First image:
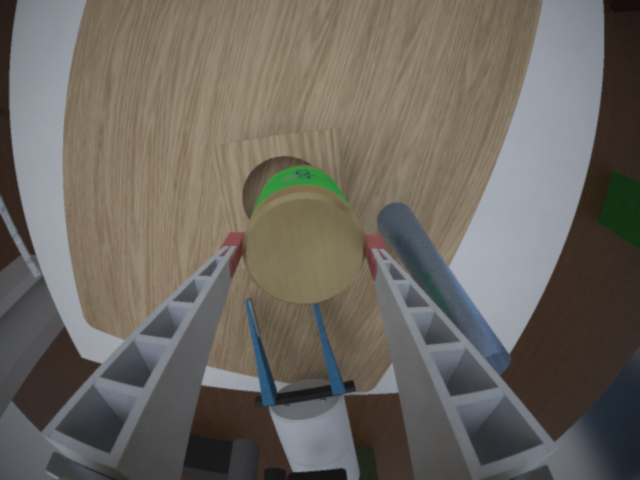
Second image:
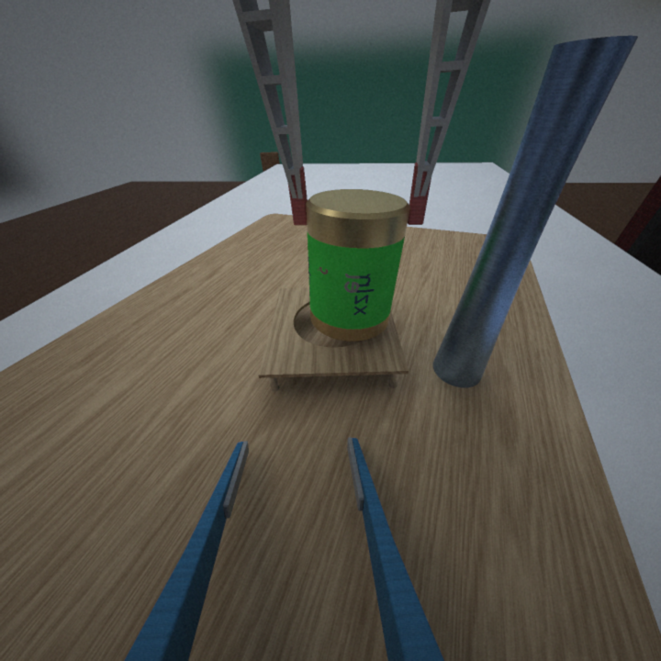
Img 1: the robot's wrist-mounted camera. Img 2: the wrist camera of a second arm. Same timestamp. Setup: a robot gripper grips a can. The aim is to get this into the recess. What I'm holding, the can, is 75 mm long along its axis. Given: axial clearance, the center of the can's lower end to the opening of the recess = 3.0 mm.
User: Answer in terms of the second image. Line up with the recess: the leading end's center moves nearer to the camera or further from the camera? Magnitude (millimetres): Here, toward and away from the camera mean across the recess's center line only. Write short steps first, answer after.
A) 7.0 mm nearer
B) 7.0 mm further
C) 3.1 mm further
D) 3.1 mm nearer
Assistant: The second image: leading end at (349, 317), recess at (334, 318)
The first image: leading end at (300, 203), recess at (285, 199)
Let g be the gap along the axis, d the offset away from the second image's camera, and s the offset to the right in the second image
s ≈ 10.2 mm
In the second image it looks 0.2 mm out along the axis: 0.78 g + 0.62 d - 0.02 s = 0.2
In the first image it looks 0.4 mm out along the axis: 0.32 g - 0.89 d - 0.32 s = 0.4
Solving: g = 2.9 mm, d = -3.1 mm
Answer: C
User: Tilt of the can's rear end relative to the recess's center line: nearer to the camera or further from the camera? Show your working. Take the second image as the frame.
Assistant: Leading end at (349, 317)
50 mm back along its center line: (354, 246)
If it were straight, that would be at (350, 247)
The difference has a component of 1.3 px further from the camera
At about 0.75 px/mm, that's 1.3 / 0.75 = 1.7 mm
Its rear end leans asin(1.7 / 50) = 2° that way, so its leading end points nearer to the camera
Answer: Further
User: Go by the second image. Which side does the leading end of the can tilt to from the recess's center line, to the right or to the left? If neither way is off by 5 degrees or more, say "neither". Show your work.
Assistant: Leading end at (349, 317)
50 mm back along its center line: (354, 246)
If it were straight, that would be at (350, 247)
The difference has a component of 4.5 px to the right
At about 1.78 px/mm, that's 4.5 / 1.78 = 2.5 mm
Its rear end leans asin(2.5 / 50) = 3° that way, so its leading end points to the left
Answer: neither
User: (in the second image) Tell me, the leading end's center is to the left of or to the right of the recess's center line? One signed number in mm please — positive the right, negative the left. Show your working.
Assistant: Leading end at (349, 317), recess at (334, 318)
Gap along the axis ≈ 3.0 mm
Pushed straight in, it lands at (349, 321)
Its miss has a component of 14.7 px to the right
Scale that way ≈ 1.44 px/mm
Offset = 14.7 / 1.44 = 10.2 mm
Answer: 10.2
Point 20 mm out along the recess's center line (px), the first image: (282, 209)
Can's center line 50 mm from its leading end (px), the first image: (303, 233)
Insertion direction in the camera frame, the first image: [-0.04, -0.45, 0.89]
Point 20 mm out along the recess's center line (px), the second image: (333, 294)
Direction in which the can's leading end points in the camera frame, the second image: [-0.02, 0.78, 0.63]
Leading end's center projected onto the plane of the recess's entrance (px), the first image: (301, 202)
